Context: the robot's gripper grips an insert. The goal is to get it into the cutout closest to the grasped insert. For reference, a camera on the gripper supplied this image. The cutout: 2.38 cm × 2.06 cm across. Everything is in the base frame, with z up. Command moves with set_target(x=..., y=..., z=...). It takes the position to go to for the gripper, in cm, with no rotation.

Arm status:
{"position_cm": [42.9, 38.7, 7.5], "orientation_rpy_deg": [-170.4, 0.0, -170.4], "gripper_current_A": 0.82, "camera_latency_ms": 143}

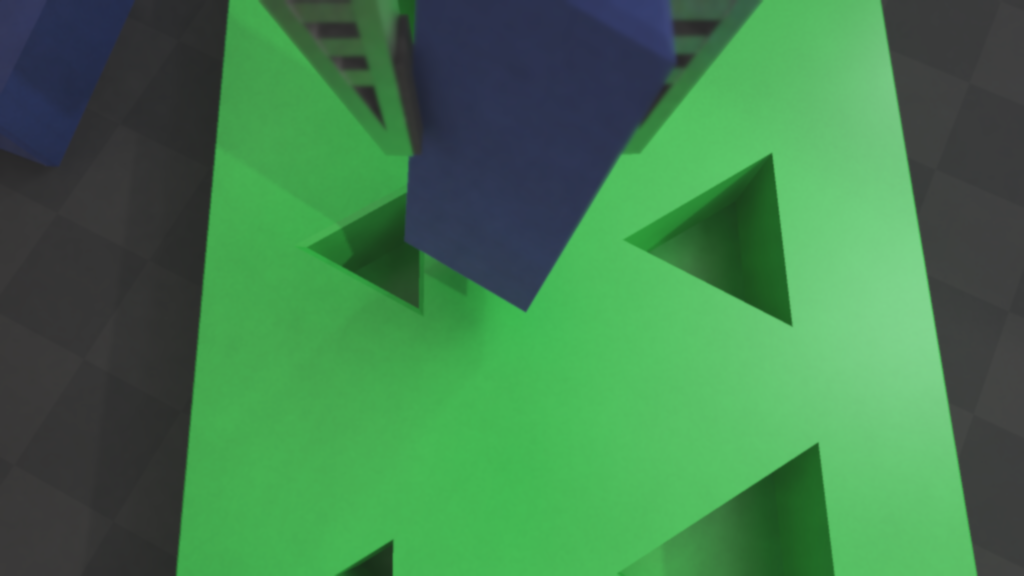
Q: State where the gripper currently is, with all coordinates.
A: [42.9, 38.7, 7.5]

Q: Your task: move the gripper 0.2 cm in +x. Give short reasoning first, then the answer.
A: Now at [42.9, 38.7, 7.5]
Move by [0.2, 0.0, 0.0]
x: 42.9 + 0.2 = 43.1
y: 38.7 + 0.0 = 38.7
z: 7.5 + 0.0 = 7.5
=> set_target(x=43.1, y=38.7, z=7.5)
